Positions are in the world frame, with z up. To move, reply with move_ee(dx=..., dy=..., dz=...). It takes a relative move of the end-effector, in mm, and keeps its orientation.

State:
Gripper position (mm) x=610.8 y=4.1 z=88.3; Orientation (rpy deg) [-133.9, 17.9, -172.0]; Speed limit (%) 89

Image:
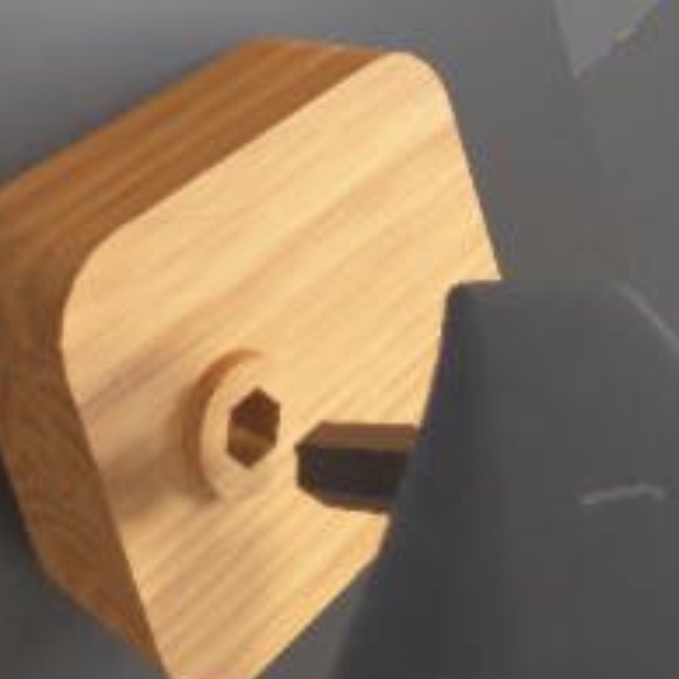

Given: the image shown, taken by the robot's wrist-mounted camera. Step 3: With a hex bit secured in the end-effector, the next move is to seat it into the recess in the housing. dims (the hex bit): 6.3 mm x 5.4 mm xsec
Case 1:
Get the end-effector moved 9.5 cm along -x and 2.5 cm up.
move_ee(dx=-95.0, dy=0.0, dz=25.0)
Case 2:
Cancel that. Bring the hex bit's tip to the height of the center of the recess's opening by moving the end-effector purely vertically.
move_ee(dx=0.0, dy=0.0, dz=-8.9)
